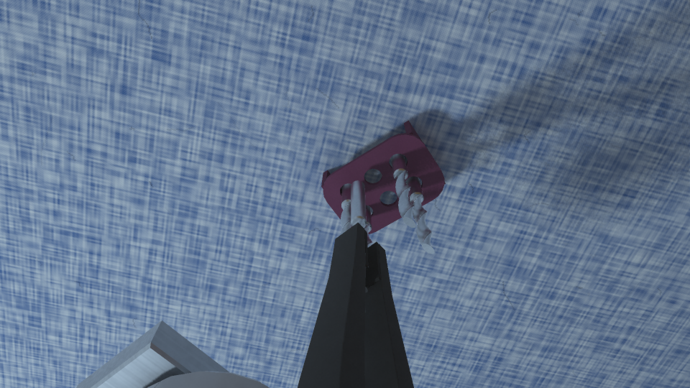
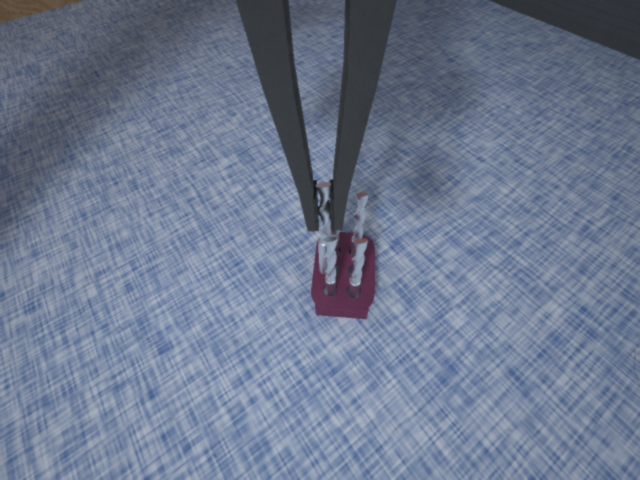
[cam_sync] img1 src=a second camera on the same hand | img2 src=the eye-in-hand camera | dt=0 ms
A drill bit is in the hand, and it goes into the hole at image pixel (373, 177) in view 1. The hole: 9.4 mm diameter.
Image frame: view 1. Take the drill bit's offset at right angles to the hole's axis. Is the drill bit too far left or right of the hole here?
left
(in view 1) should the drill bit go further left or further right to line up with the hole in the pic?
further right
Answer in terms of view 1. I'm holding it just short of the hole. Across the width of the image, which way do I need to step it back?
To the right.
